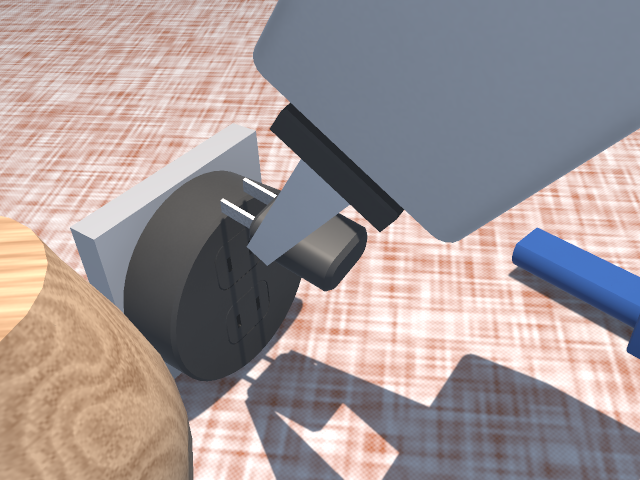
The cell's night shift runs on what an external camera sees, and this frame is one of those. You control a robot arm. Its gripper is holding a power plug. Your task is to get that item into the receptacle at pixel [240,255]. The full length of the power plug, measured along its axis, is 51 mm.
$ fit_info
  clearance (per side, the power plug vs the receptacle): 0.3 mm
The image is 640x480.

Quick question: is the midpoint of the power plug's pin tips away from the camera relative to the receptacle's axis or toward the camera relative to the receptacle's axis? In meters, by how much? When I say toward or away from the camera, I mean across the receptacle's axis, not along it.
0.0218 m toward
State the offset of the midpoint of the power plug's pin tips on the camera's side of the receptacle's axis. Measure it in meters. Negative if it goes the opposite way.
+0.0218
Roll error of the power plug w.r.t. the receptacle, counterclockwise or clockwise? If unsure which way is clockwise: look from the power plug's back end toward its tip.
Counterclockwise
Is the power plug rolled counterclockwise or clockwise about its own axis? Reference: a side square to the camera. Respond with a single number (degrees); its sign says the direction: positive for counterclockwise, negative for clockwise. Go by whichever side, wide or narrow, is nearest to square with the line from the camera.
-33
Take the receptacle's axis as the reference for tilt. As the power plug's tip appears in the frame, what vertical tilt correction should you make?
Tip tilted down
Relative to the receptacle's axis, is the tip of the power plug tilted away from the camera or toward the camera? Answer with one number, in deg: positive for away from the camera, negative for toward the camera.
-9
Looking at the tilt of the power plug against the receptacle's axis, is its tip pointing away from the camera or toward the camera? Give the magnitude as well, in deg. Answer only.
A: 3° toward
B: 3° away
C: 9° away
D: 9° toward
D
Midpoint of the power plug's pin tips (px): (232, 194)
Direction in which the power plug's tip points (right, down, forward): [-0.82, -0.47, 0.32]
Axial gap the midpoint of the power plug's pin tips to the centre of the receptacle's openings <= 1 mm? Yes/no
Yes
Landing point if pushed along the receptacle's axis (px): (231, 193)
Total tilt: 11°
